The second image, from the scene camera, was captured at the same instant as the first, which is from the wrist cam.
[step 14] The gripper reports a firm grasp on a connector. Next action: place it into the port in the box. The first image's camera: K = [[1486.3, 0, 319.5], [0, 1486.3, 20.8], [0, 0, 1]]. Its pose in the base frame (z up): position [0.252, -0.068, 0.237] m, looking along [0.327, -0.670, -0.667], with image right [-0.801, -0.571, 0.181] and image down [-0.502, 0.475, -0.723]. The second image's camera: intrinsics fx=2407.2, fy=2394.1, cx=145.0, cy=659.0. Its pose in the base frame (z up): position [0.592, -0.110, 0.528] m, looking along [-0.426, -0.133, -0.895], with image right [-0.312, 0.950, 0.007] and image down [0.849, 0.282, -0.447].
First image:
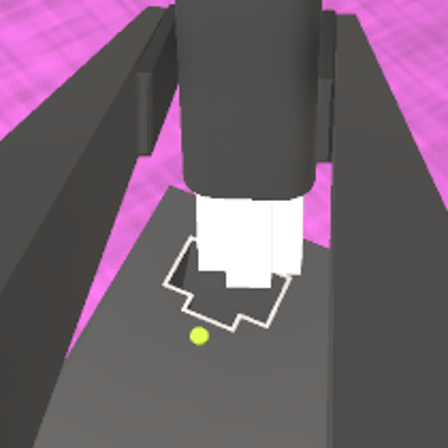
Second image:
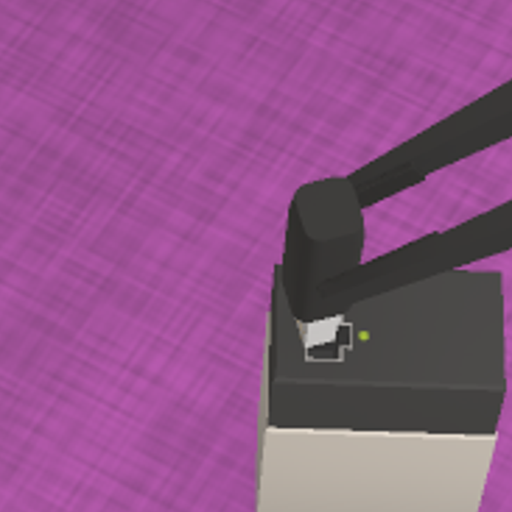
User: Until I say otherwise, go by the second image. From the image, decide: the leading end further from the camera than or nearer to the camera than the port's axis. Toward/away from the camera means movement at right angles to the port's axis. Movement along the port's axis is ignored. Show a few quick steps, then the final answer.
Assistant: The second image: leading end at [311, 320], port at [323, 335]
The first image: leading end at [251, 251], port at [228, 281]
Let g be the gap along the axis, d the offset away from the second image's camera, and s the offset to the right in the second image
s ≈ -2.8 mm
In the second image it looks 2.7 mm out along the axis: 0.57 g + 0.82 d = 2.7
In the first image it looks 3.8 mm out along the axis: 0.61 g - 0.23 d - 0.76 s = 3.8
Solving: g = 3.2 mm, d = 1.1 mm
Answer: further

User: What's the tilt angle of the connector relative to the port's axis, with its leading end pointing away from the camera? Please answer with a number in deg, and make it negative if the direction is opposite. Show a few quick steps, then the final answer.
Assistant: Leading end at [311, 320]
50 mm back along its center line: [328, 210]
If it were straight, that would be at [329, 174]
The difference has a component of 34.0 px nearer to the camera
At about 4.14 px/mm, that's 34.0 / 4.14 = 8.2 mm
Its tail end leans asin(8.2 / 50) = 9° that way, so its leading end points further from the camera
Answer: +9

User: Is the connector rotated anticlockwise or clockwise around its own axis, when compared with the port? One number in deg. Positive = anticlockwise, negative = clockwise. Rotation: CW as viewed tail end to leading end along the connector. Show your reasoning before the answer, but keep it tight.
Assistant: Across its leading end, its midline runs from [292, 325] to [331, 315]
Matched to the port, that would run from [291, 320] to [332, 321]
So it's rolled about 18° anticlockwise
Answer: +18

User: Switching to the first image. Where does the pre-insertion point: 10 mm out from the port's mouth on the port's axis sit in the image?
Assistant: [240, 226]

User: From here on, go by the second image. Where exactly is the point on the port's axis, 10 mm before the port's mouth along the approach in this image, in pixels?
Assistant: [326, 308]

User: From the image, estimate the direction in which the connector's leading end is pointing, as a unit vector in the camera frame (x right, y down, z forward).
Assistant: [0.00, 0.29, 0.96]

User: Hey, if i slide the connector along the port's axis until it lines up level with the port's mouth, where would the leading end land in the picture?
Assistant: [310, 329]

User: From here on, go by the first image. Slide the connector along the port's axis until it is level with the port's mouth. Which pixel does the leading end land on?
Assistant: [247, 269]

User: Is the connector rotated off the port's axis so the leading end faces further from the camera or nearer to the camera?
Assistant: nearer

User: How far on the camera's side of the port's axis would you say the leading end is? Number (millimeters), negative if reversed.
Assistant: -2.4

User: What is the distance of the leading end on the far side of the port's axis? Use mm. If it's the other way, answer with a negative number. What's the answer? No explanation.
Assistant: +2.4
